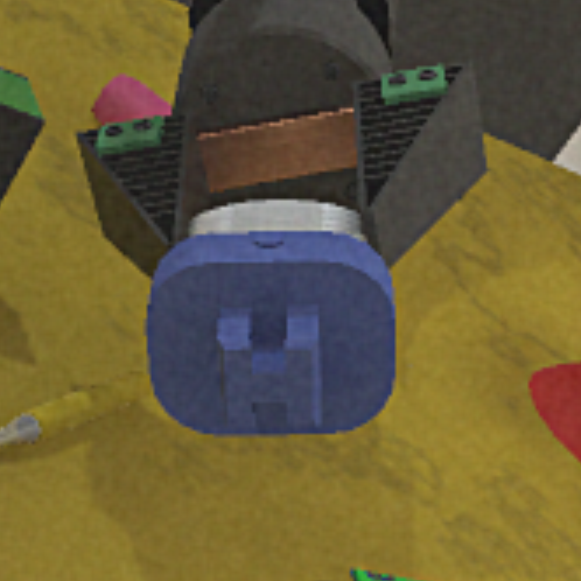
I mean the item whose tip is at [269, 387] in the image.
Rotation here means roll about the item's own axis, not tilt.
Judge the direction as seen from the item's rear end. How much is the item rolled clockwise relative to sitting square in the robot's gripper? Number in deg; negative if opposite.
-9.4
